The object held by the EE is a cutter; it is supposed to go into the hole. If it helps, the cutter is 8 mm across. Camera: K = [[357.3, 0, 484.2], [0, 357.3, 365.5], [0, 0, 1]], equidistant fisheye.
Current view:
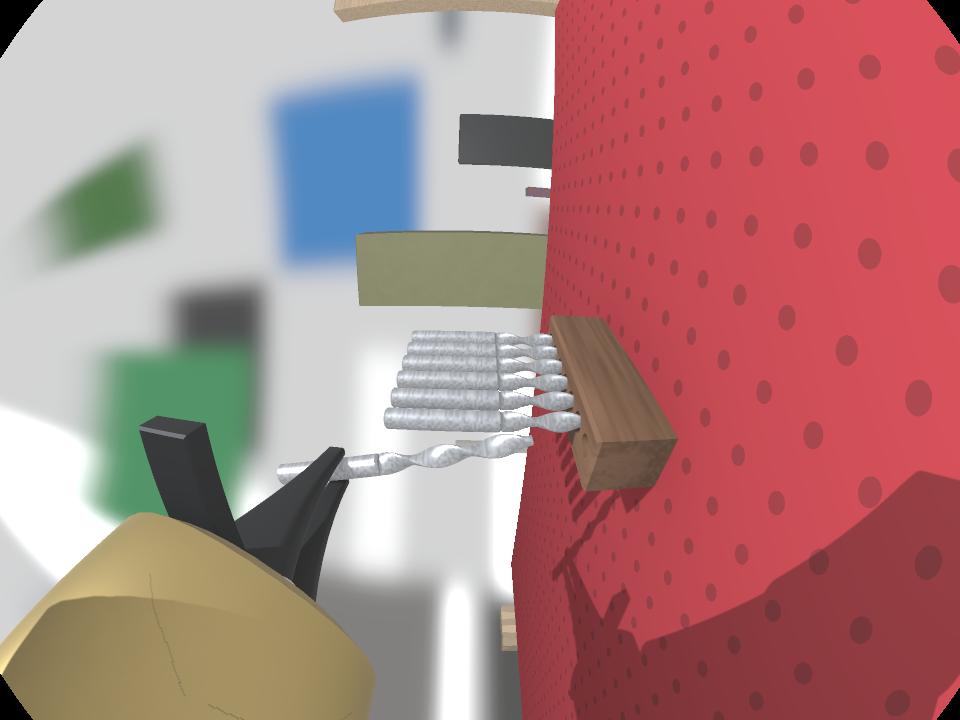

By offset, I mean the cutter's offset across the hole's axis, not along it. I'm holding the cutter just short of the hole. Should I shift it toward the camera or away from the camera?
I should shift it away from the camera.
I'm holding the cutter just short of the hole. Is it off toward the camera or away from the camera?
It's off toward the camera.
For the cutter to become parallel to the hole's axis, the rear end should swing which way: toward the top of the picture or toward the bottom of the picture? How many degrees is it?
Up, 11°
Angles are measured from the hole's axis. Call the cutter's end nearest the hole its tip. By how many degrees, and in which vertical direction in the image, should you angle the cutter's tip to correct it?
11° down
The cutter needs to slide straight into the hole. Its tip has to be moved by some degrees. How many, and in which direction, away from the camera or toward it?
6 degrees, away from the camera.
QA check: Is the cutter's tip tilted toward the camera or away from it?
The tip is tilted 6° toward the camera.
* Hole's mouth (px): (584, 445)
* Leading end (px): (532, 440)
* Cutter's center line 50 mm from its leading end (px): (388, 463)
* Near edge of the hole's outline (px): (588, 445)
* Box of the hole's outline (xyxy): [581, 433, 588, 457]
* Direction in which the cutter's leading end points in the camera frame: [0.98, -0.18, -0.03]
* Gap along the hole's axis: 19.6 mm
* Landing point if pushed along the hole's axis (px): (588, 439)
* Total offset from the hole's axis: 4.7 mm
